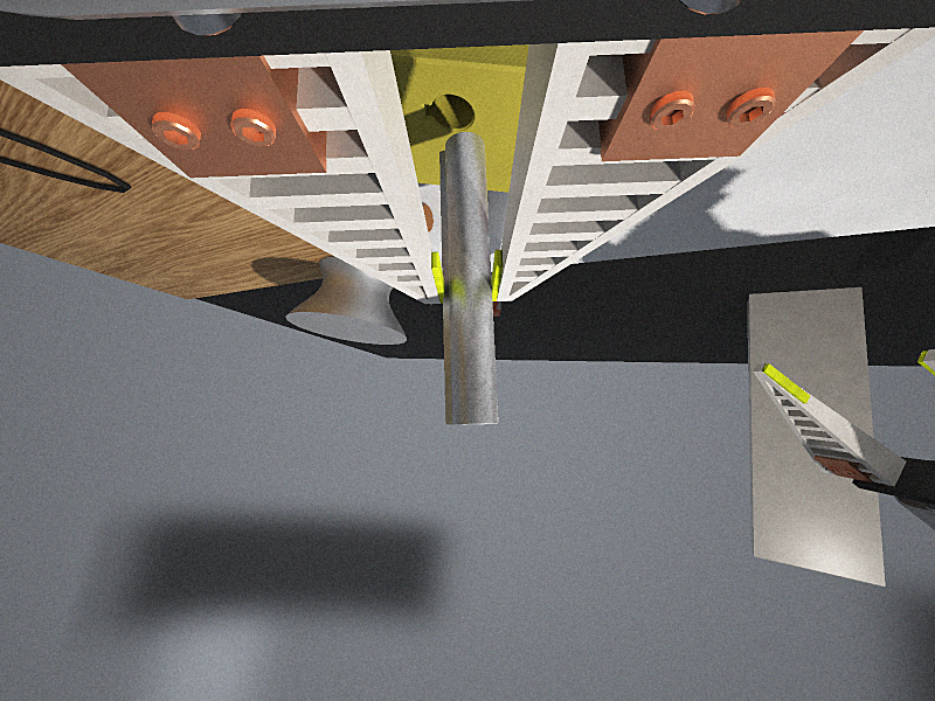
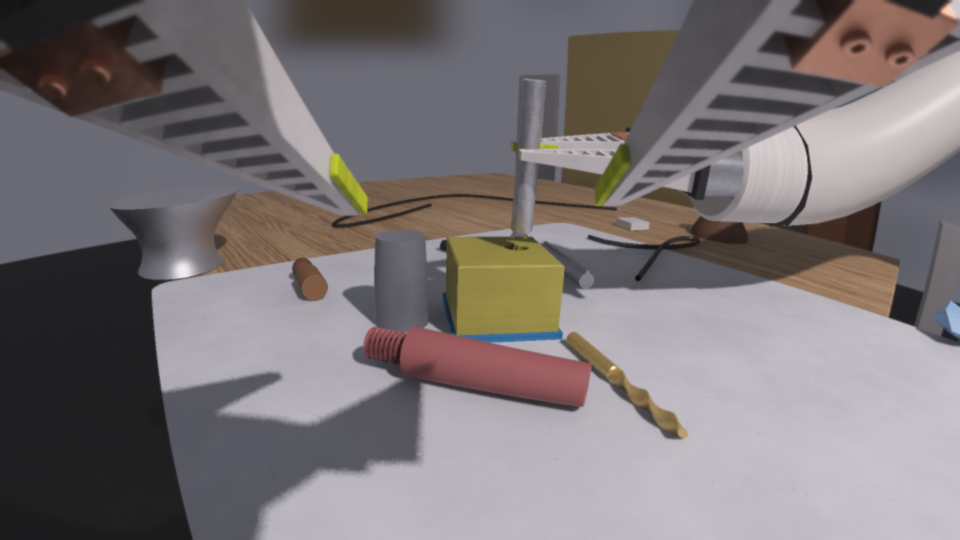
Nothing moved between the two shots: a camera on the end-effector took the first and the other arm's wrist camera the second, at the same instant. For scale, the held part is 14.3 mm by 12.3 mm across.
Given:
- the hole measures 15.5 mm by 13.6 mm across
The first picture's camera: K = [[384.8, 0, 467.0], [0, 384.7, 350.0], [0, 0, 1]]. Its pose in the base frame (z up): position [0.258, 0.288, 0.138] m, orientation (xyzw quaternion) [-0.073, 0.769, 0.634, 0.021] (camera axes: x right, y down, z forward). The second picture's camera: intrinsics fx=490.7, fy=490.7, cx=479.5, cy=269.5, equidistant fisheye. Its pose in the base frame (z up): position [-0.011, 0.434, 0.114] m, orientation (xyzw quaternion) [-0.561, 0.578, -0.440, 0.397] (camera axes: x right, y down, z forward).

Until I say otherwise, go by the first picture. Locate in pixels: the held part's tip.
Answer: [464, 146]

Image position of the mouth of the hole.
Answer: [451, 114]

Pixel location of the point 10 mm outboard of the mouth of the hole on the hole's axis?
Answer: [447, 141]

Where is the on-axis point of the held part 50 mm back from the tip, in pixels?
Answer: [470, 300]

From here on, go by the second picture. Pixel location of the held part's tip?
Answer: [521, 229]

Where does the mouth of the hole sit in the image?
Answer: [516, 247]

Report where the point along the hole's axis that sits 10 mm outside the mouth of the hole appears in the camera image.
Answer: [517, 230]

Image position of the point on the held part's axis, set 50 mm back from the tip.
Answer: [529, 143]

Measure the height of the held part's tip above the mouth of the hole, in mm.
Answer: 12 mm

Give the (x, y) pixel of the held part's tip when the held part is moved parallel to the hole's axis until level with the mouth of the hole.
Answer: [520, 249]

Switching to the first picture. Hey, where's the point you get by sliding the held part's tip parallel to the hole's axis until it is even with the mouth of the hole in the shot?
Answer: [469, 113]

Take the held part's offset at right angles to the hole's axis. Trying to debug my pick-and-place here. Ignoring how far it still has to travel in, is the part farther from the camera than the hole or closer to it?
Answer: Closer

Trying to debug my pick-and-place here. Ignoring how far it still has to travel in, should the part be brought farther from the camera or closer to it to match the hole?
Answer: Farther

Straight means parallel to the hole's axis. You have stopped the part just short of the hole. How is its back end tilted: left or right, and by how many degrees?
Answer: Right, 9°

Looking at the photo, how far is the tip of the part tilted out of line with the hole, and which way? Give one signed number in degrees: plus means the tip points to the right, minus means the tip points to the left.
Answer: -9°

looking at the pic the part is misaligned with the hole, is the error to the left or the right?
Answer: to the right

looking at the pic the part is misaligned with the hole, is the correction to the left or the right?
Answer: to the left

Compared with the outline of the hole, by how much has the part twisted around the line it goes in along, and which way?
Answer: Anticlockwise, 24°.

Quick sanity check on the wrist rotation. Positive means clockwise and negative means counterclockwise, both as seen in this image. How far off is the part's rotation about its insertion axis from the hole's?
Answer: -24°
